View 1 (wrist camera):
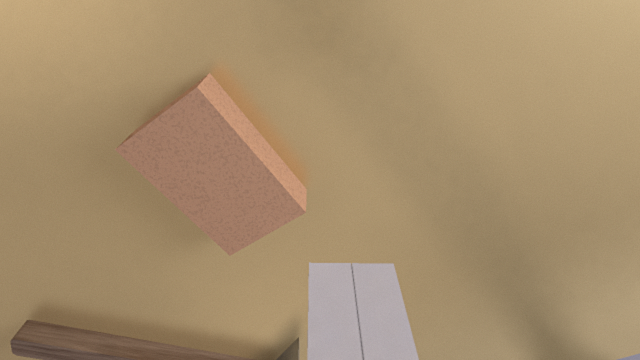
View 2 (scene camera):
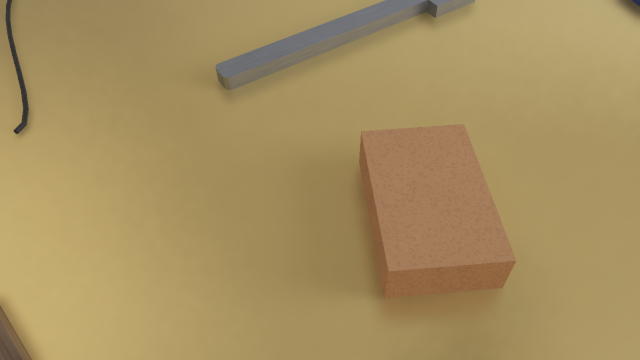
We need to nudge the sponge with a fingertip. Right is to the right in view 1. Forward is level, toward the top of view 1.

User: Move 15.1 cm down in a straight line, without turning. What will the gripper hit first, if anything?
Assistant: The table
